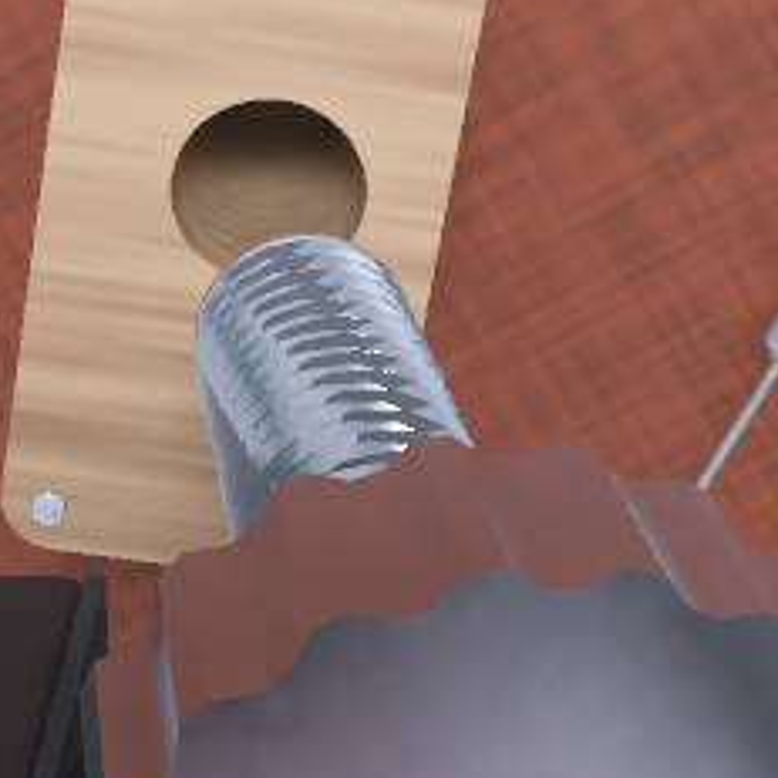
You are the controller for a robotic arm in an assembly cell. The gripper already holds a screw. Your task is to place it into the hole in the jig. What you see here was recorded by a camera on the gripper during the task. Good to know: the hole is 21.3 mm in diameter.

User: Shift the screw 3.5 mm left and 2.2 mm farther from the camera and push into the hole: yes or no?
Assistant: No. Tilt the screw's back end 8° left, pivoting on its leading end. Then make that move, and guide it straight in.
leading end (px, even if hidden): (300, 330)
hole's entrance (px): (268, 191)
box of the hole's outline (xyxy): [170, 99, 366, 282]
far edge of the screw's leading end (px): (297, 421)
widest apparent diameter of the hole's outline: 197 px
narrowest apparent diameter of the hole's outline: 182 px
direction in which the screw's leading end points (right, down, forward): [-0.16, -0.28, 0.95]
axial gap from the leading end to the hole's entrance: 38.6 mm
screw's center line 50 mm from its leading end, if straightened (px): (297, 657)
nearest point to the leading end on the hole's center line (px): (260, 351)
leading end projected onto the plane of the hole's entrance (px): (301, 174)
